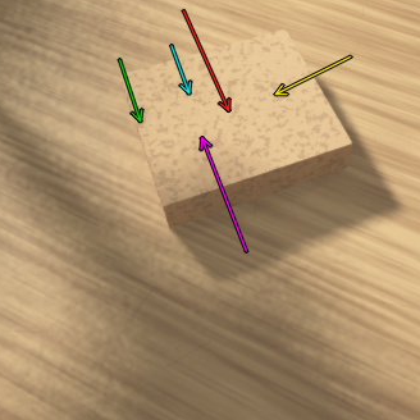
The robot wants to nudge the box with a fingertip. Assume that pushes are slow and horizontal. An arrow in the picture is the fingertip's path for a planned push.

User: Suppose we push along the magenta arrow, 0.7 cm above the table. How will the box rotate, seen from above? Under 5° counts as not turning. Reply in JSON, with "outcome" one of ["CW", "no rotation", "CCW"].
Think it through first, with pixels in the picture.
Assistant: The push goes from (246, 251) to (202, 138).
In the picture, it goes mostly up.
The center of mass is at (232, 120). Projected to the push's height, it's at (232, 125).
The push's line passes left of the center of mass.
Pushing up, left of the center of mass, turns it clockwise.
Answer: {"outcome": "CW"}
